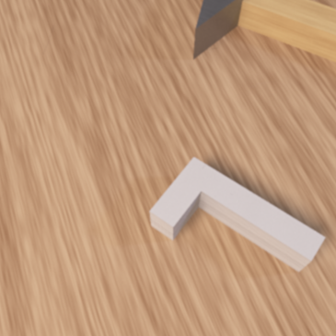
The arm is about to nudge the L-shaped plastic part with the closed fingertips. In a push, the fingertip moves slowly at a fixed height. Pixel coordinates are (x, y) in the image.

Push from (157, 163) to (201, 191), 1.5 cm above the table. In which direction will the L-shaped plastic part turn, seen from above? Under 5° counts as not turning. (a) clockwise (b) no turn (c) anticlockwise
b

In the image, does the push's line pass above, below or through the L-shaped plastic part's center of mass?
Through it

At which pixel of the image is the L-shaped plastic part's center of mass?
(228, 212)

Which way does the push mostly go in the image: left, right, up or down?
right
